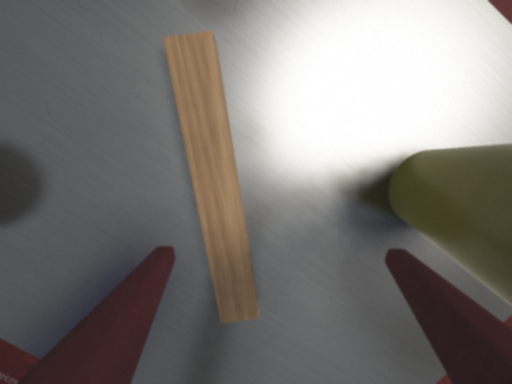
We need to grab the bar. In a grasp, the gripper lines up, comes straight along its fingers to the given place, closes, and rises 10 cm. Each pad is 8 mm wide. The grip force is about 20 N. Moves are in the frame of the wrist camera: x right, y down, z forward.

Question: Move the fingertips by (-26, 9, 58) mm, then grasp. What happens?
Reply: It's held firmly, and lifts cleanly.

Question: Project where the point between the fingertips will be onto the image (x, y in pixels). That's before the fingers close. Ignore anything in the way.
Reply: (228, 244)

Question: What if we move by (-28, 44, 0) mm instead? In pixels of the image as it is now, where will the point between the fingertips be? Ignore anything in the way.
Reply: (205, 374)

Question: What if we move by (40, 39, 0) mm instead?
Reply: (389, 362)

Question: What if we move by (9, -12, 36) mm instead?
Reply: (290, 213)

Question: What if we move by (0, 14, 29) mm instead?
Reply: (274, 268)

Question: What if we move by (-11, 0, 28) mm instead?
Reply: (251, 239)

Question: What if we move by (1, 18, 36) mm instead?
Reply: (275, 270)
